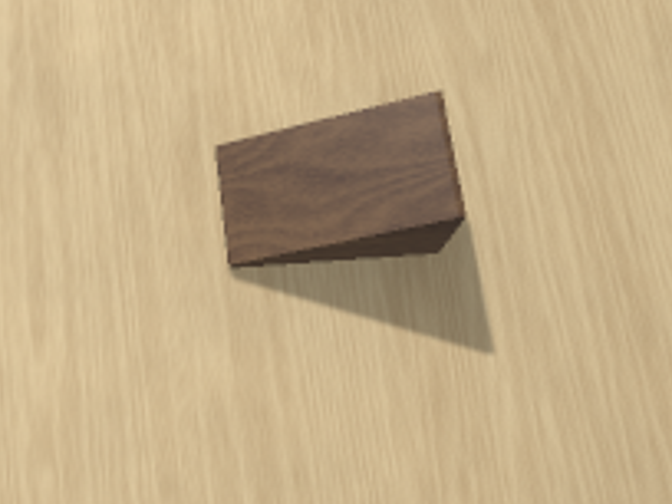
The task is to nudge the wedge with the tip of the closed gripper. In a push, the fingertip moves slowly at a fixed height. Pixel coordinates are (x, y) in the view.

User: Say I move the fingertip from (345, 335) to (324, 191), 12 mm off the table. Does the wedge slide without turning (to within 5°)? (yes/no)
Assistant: no
